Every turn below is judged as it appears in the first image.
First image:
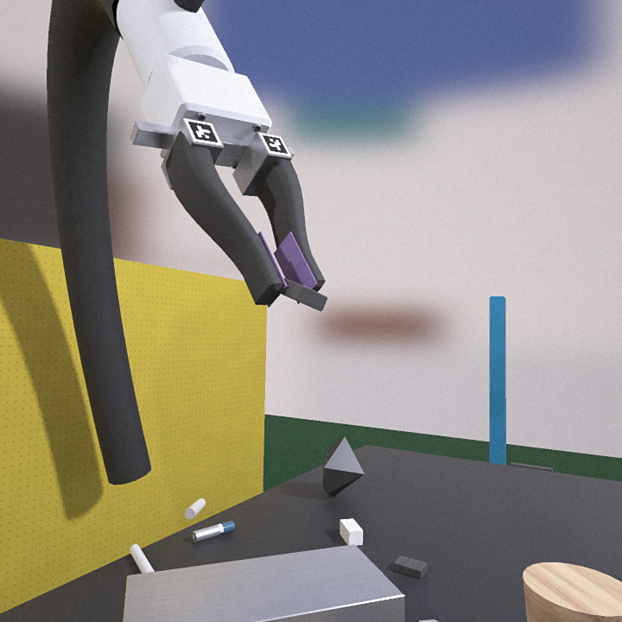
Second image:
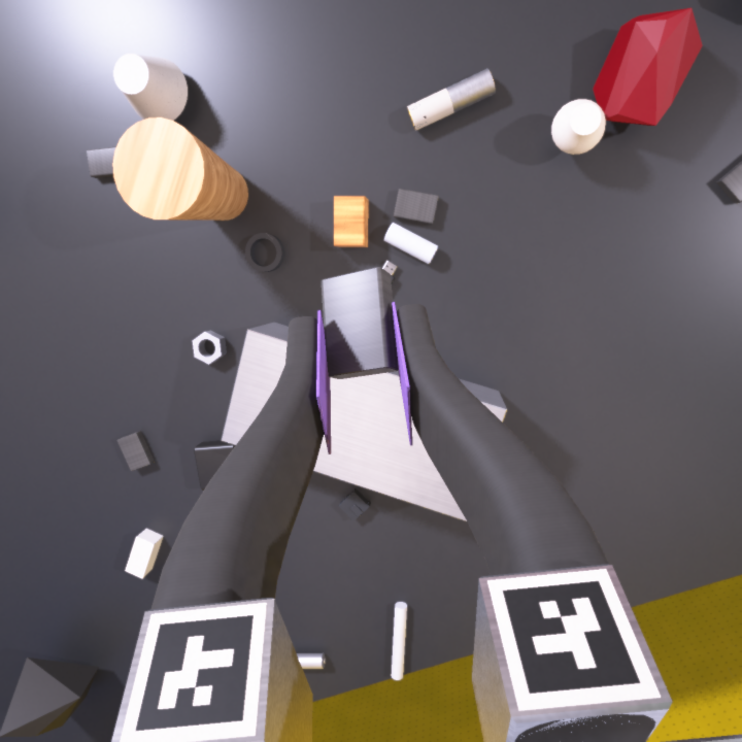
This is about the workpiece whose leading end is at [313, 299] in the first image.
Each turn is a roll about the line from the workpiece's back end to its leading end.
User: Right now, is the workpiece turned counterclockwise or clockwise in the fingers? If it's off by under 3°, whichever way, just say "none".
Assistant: Clockwise
